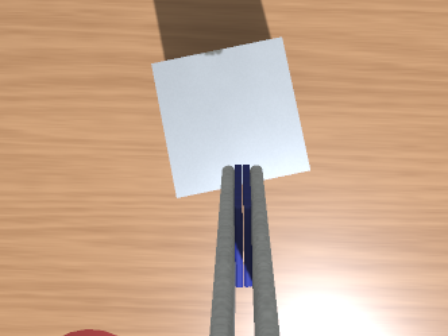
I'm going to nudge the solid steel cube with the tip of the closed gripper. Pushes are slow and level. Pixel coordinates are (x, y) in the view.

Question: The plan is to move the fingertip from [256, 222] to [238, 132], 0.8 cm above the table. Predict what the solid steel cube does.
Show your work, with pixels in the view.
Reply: In the view, it goes mostly up.
The center of mass is at [231, 108]. Projected to the push's height, it's at [232, 104].
The push's line passes through the center of mass.
Pushing up, through the center of mass, slides it with almost no turn.
Answer: It slides along with almost no turn.
